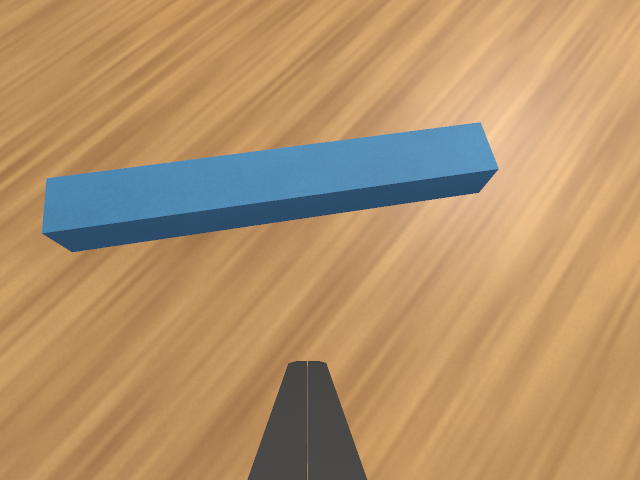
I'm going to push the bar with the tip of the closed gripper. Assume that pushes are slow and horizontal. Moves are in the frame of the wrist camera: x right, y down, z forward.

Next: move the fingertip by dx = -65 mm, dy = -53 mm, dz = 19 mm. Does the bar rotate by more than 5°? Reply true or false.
true

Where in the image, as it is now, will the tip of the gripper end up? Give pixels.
[89, 169]

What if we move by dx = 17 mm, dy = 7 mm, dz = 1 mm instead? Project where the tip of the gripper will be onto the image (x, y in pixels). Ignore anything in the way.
[374, 401]

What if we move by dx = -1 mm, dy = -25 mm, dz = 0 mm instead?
[301, 270]

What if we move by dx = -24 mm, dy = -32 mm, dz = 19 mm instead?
[228, 244]
